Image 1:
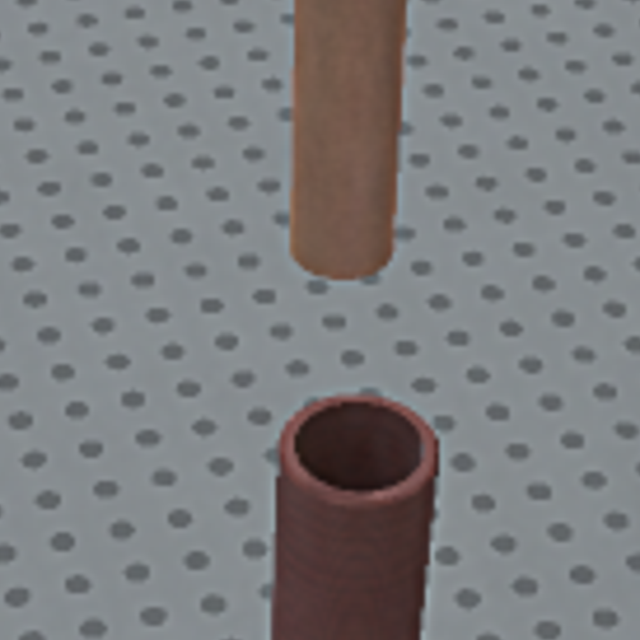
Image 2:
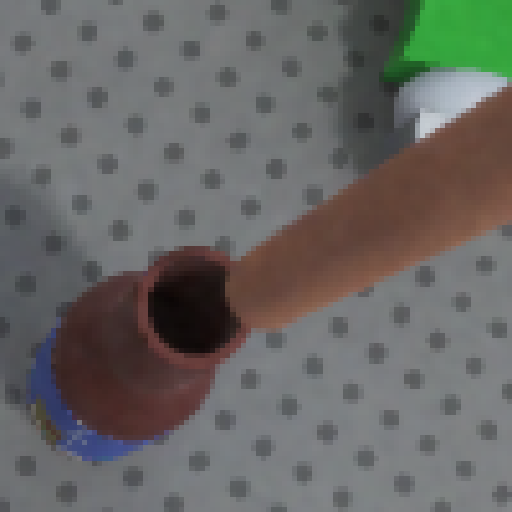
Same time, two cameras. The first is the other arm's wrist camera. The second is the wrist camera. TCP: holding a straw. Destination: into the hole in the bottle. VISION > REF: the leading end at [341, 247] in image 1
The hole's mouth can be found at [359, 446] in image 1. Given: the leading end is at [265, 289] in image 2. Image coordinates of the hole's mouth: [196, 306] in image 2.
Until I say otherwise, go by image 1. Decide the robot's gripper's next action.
Shift the straw 2.7 mm right and 3.2 mm to the near side. Then slide it straight in.
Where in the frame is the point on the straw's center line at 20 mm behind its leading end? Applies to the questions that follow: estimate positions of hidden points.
[349, 46]
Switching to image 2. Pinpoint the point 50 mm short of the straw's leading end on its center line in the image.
[416, 205]
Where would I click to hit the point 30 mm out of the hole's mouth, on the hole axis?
[248, 264]
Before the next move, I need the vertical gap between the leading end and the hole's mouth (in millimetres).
20.0 mm
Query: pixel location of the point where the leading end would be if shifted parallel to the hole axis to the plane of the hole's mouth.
[229, 315]
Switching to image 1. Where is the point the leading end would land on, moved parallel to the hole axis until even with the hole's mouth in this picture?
[331, 419]
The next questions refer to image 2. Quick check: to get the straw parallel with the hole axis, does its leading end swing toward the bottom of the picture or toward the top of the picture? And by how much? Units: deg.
Down, 1°
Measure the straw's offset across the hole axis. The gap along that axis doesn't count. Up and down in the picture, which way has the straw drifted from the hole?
Down
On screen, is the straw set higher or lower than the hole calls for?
lower
